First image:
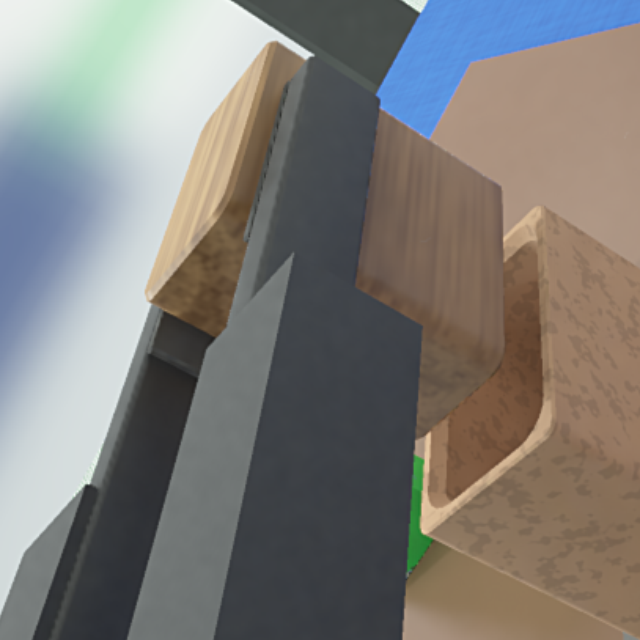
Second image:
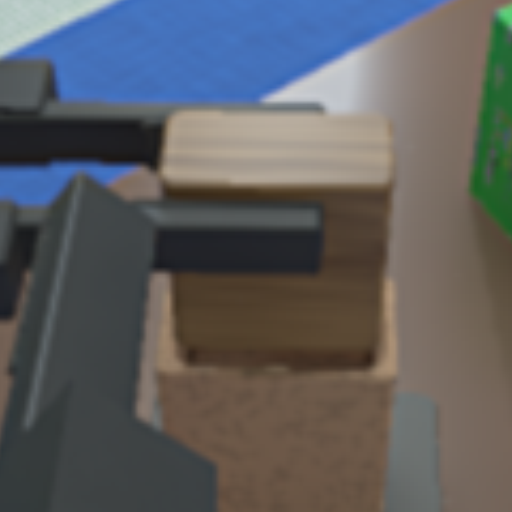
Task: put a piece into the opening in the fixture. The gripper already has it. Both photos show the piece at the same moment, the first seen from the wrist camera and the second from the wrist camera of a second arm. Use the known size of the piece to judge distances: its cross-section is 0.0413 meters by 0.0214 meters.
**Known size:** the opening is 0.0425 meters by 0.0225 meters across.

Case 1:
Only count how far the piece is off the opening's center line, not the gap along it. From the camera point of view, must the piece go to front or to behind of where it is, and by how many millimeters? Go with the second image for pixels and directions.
To behind, 6 mm

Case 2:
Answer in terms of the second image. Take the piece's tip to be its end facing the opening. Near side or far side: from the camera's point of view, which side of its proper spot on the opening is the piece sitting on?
Near side
